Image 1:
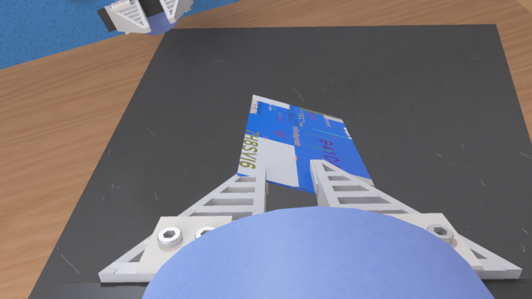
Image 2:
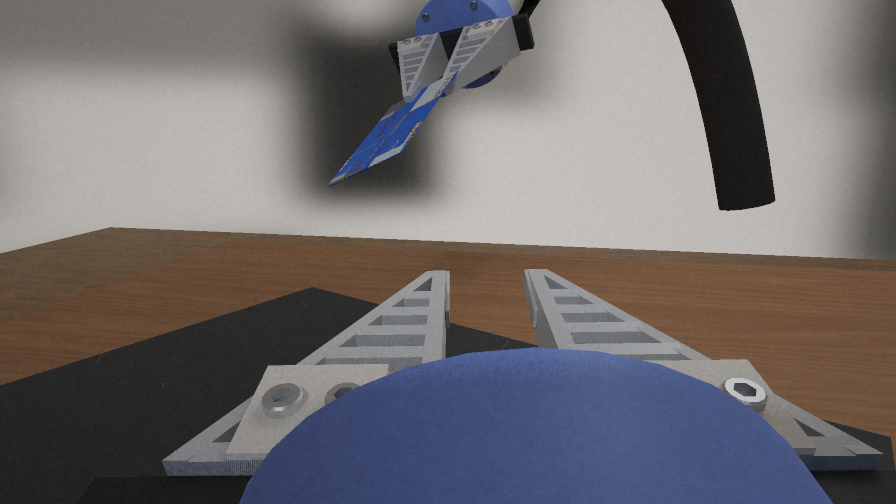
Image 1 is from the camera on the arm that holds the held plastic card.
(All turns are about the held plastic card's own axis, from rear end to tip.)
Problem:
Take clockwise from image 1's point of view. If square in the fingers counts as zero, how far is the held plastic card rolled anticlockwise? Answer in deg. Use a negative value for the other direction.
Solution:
-17
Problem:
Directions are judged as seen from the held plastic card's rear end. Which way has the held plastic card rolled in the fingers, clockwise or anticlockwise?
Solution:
clockwise
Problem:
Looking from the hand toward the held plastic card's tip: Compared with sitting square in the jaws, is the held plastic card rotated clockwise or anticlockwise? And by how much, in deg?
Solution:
clockwise, 17°
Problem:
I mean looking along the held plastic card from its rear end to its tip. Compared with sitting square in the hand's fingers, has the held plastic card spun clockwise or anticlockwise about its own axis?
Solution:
clockwise
